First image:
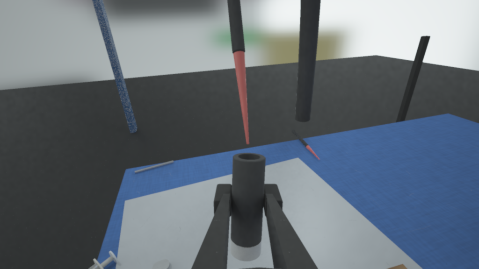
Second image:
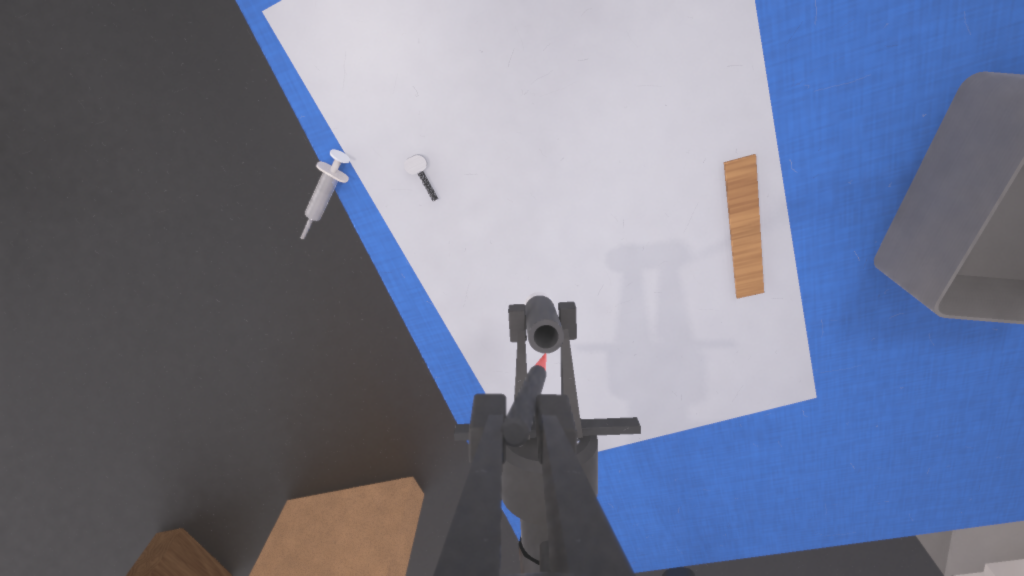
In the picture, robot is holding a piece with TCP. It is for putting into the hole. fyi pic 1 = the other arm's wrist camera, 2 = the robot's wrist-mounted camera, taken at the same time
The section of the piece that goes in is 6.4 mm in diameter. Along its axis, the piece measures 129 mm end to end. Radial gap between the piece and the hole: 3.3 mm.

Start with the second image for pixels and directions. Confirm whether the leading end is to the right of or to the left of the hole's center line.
Left

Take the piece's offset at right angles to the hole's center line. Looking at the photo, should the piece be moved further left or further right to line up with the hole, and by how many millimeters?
Further right, 2 mm

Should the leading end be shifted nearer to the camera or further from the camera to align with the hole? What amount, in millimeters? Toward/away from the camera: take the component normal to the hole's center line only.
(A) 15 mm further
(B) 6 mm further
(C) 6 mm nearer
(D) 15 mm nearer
C

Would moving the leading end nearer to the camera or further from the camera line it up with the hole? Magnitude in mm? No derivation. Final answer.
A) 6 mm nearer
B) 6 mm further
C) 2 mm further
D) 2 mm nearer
A

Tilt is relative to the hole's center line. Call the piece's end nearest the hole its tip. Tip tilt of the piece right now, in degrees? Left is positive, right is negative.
-5°

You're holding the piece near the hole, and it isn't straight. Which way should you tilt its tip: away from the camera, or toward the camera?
toward

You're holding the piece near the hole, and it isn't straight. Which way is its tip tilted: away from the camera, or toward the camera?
away
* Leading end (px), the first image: (247, 144)
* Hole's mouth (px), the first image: (249, 156)
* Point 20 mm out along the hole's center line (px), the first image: (250, 122)
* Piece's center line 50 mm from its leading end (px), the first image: (239, 54)
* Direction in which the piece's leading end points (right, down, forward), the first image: [0.10, 0.99, -0.05]
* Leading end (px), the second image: (545, 354)
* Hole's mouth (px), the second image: (546, 336)
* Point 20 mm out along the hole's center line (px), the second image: (549, 350)
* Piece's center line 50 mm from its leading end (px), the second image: (537, 373)
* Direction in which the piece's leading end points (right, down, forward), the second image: [0.13, -0.02, 0.99]
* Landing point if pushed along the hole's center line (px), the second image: (544, 348)
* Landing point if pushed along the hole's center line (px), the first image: (247, 159)
